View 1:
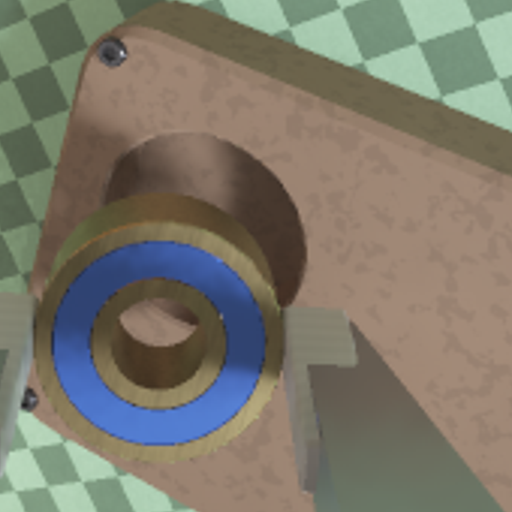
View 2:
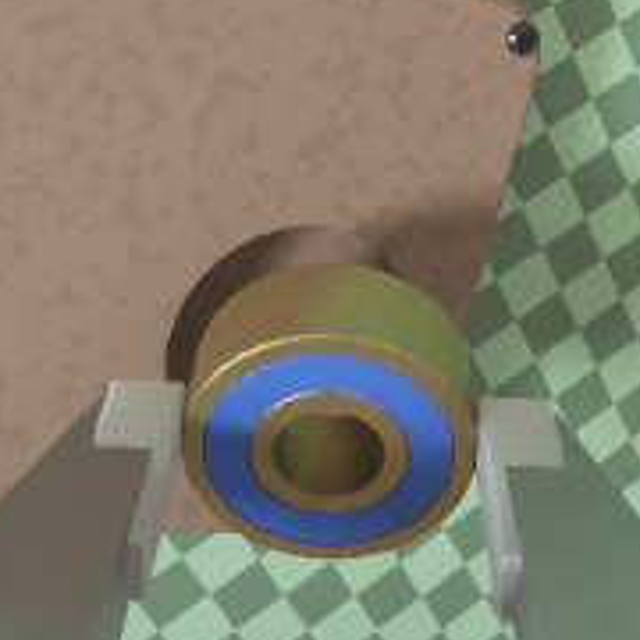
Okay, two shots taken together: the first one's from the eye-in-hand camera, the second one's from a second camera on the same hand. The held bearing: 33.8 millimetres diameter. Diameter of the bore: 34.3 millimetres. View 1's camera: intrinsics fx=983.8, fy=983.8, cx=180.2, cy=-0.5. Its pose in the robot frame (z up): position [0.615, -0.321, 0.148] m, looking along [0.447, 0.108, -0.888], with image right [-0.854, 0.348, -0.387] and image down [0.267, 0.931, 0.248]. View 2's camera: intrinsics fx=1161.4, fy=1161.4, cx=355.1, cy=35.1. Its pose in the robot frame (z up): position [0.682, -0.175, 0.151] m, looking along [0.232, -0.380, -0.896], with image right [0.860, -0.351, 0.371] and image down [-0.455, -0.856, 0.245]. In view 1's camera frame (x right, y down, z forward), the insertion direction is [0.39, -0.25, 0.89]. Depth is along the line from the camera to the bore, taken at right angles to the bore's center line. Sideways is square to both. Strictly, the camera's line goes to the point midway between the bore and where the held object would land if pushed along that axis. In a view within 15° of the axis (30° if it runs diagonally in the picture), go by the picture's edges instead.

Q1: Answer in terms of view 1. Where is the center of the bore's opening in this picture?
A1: [198, 235]
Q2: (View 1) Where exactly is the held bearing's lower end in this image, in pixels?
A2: [160, 304]
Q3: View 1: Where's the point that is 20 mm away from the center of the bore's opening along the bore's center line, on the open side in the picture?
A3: [145, 300]
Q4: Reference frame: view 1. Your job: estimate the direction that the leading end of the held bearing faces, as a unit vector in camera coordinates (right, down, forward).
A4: [0.00, -0.10, 0.99]
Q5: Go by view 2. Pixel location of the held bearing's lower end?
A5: [332, 376]
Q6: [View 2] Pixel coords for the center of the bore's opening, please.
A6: [294, 346]
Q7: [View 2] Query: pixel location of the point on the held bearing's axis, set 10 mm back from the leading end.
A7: [329, 435]
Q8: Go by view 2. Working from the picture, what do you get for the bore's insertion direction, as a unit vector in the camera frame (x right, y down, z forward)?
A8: [-0.37, -0.24, 0.90]
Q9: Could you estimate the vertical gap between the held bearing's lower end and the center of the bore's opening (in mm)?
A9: 14.6 mm
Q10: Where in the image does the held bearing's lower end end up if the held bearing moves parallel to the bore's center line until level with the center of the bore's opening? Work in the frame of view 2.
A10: [294, 320]
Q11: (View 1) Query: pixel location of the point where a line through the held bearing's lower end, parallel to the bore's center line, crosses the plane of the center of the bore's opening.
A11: [197, 256]
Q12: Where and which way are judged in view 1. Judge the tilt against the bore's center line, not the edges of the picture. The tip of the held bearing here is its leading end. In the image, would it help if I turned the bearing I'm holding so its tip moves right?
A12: Yes
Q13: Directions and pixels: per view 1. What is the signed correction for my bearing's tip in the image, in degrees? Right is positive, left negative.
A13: 13°
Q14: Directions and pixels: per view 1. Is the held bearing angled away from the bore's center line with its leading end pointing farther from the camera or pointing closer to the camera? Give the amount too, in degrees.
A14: farther, 21°
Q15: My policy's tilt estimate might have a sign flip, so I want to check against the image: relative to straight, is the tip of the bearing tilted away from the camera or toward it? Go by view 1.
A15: The tip is tilted away from the camera.
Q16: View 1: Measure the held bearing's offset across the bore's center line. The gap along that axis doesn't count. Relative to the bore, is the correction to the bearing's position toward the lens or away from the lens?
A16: Toward the lens
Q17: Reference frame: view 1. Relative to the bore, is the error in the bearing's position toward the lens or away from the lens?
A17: Away from the lens
